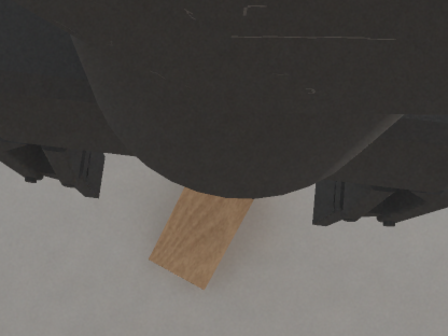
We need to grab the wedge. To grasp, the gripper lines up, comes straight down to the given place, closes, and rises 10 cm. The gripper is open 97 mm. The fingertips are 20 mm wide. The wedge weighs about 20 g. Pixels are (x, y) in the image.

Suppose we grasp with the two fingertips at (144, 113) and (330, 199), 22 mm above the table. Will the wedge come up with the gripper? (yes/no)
yes
